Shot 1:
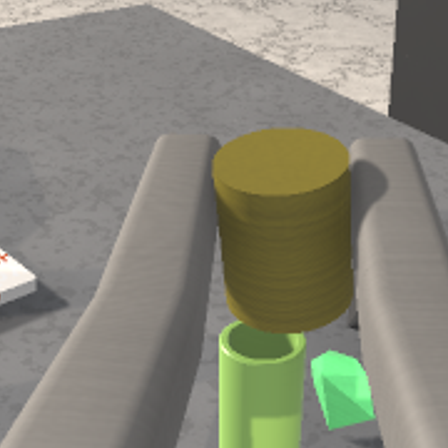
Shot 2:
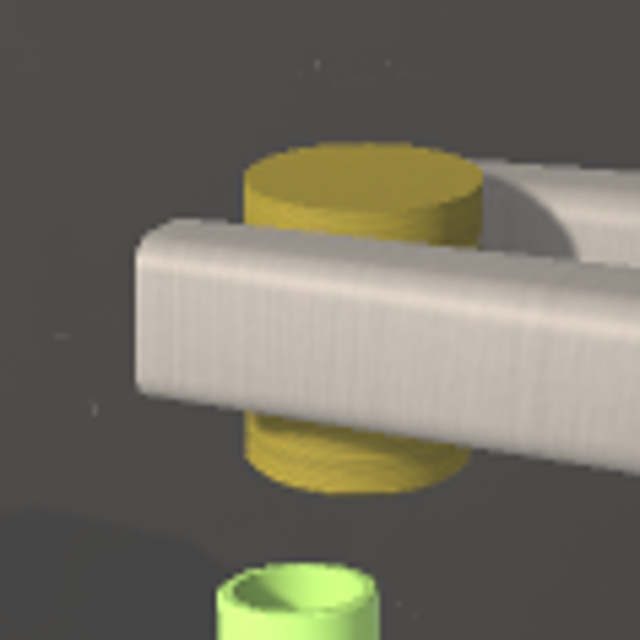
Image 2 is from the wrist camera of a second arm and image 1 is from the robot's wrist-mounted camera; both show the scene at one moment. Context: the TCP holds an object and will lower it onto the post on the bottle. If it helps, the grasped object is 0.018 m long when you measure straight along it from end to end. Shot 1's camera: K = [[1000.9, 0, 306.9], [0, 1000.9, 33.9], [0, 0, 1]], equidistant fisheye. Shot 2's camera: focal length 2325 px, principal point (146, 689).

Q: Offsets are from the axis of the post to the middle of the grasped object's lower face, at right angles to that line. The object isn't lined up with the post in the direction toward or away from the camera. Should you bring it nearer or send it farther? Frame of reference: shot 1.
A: Farther
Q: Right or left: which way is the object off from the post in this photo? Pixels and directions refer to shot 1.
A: It's off to the right.
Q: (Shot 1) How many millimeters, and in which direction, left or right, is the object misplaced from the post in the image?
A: 2.9 mm, right
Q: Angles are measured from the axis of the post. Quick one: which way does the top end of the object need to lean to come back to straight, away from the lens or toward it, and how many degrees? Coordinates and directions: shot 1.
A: Away from the lens, 5°
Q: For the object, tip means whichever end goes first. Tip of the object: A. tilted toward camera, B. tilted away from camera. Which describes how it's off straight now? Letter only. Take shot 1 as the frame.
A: B
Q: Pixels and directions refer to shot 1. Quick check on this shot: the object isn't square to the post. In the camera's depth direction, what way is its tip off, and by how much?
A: Away from the camera, 5°
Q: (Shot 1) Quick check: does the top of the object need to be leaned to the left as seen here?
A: No.
